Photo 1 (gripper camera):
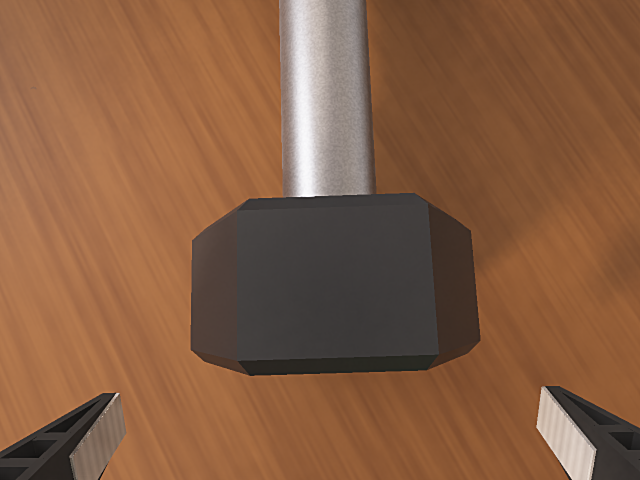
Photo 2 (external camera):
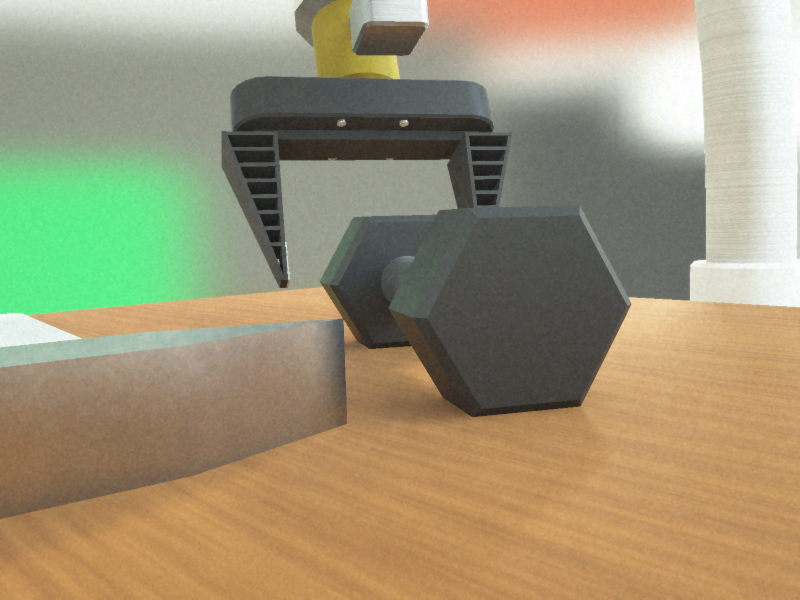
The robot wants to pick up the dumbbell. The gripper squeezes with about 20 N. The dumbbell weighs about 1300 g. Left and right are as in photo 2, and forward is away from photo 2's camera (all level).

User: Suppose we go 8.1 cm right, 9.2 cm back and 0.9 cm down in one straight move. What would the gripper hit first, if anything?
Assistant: The dumbbell
